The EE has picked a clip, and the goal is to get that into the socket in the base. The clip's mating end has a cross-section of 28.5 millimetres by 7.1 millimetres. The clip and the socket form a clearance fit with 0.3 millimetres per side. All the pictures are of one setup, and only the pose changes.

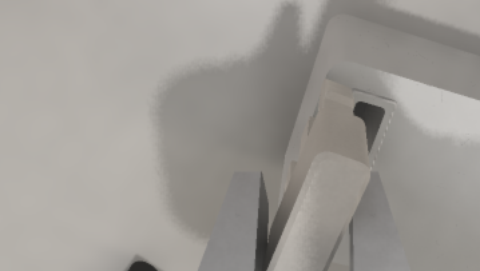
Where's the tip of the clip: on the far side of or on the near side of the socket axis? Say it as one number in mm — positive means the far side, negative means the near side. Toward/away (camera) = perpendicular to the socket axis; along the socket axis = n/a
-8.1
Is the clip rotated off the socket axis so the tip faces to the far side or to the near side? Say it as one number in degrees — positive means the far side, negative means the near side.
2.0
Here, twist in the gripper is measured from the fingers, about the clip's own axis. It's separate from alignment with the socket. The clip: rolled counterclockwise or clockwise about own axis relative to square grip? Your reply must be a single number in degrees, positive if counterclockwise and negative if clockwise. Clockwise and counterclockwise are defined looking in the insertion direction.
-21.2
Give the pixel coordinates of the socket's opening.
(352, 155)
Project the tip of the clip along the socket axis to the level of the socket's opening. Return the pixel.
(319, 126)
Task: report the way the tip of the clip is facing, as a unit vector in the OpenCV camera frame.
[0.01, -0.40, 0.92]

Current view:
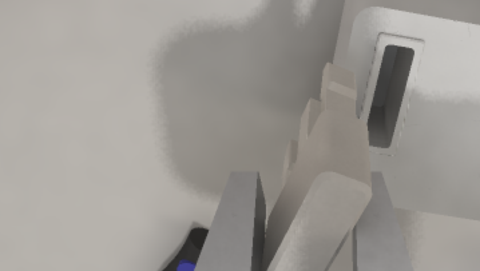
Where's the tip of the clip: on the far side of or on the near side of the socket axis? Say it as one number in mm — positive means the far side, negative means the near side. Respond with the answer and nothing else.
-3.5
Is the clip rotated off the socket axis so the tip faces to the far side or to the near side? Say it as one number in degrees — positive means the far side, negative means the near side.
-3.7
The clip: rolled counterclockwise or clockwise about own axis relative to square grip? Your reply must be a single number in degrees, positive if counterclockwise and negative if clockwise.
-23.6
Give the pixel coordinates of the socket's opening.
(387, 98)
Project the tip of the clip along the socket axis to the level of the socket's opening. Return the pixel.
(320, 90)
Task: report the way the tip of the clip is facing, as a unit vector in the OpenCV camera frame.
[0.02, -0.53, 0.85]
